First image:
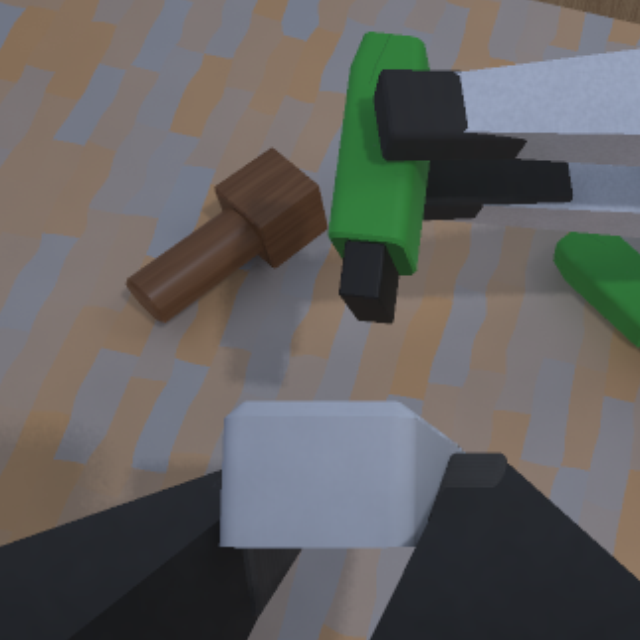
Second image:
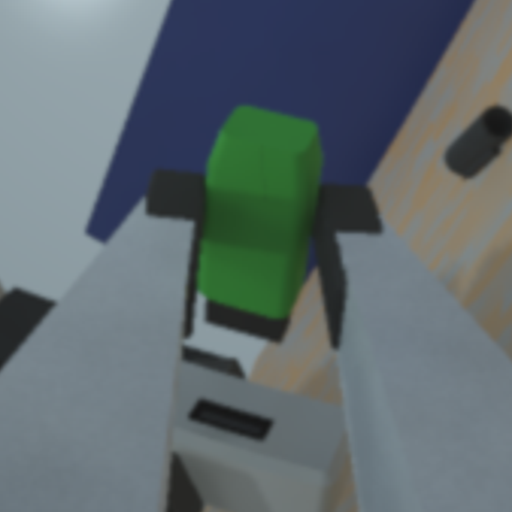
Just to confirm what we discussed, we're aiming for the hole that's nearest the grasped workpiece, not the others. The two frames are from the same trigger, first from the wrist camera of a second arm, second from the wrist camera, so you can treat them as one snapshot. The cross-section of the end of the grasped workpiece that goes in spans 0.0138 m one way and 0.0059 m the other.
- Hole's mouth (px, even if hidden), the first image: [401, 433]
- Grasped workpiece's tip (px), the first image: [367, 310]
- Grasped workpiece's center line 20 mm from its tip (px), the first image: [382, 185]
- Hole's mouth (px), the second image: [230, 419]
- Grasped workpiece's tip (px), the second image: [247, 323]
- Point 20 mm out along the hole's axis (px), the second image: [238, 336]
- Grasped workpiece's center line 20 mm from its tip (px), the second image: [257, 236]
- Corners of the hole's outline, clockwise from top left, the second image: [199, 397], [275, 420], [263, 442], [185, 418]
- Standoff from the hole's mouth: 18.7 mm
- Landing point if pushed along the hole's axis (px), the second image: [239, 400]
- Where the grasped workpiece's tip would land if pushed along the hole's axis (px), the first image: [364, 433]

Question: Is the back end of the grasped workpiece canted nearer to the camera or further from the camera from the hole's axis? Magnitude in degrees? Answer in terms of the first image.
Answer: Further, 1.2°

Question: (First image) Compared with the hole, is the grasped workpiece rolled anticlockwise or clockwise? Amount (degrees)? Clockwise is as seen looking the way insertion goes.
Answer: Anticlockwise, 2.3°

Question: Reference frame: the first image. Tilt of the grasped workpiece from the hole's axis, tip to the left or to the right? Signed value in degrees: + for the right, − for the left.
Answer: -5.6

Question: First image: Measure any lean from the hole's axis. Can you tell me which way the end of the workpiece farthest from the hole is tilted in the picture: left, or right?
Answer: Right

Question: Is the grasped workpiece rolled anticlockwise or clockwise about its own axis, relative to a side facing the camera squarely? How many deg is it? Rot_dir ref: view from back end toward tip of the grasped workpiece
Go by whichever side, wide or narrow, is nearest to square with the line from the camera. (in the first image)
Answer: Clockwise, 12.5°

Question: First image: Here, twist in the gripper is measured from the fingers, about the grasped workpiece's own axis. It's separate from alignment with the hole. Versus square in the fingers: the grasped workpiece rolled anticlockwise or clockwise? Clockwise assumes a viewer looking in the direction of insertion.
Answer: Clockwise
